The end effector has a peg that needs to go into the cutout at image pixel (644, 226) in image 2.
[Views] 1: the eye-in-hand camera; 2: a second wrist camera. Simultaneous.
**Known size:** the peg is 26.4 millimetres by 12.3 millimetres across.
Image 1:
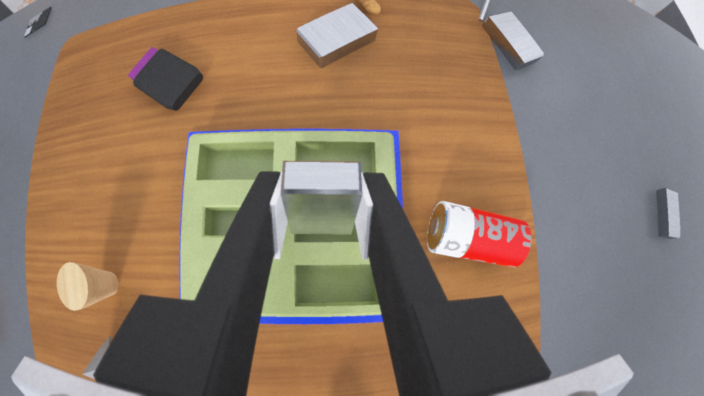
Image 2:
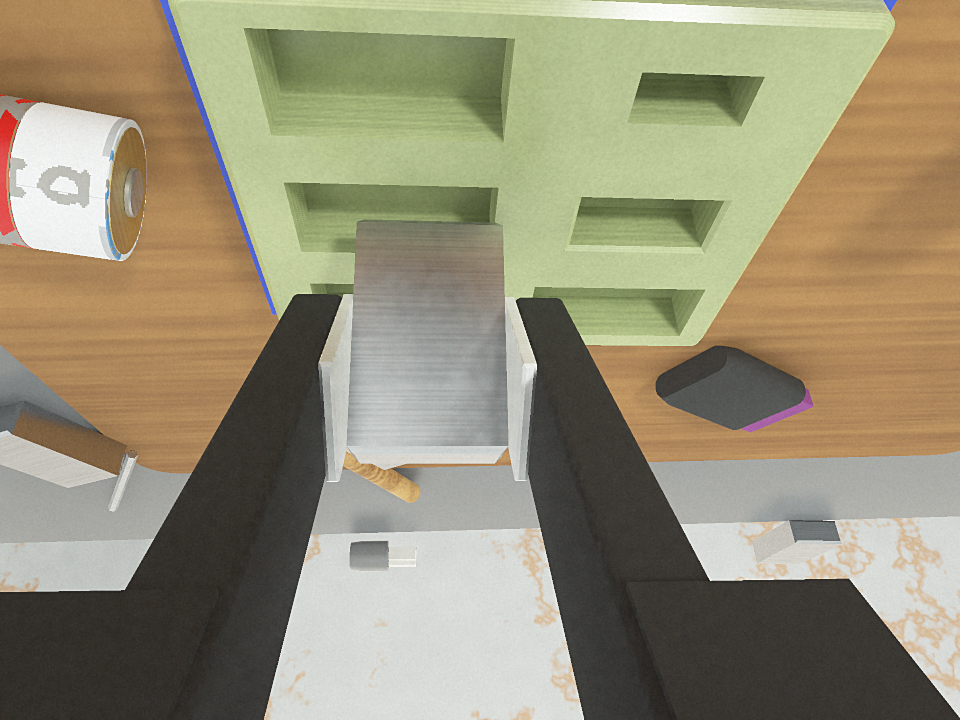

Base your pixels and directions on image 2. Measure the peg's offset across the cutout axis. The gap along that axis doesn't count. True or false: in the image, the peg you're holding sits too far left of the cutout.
True
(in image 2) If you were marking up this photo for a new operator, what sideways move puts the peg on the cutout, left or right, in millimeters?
Right, 41 mm
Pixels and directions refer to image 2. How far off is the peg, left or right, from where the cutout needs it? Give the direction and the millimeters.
41 mm left
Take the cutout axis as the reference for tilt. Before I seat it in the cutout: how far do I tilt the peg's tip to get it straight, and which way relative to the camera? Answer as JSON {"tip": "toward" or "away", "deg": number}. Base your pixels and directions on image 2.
{"tip": "away", "deg": 14}
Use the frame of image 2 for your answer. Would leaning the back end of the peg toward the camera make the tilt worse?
No
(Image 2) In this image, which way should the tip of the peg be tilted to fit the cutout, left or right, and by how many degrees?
Left, 3 degrees
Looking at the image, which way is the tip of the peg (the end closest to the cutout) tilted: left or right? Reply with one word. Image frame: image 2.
right
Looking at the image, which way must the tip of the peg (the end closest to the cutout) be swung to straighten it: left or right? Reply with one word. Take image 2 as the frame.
left
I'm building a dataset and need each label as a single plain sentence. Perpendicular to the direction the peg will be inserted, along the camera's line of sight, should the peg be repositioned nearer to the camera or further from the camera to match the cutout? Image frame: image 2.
It should be repositioned further from the camera.
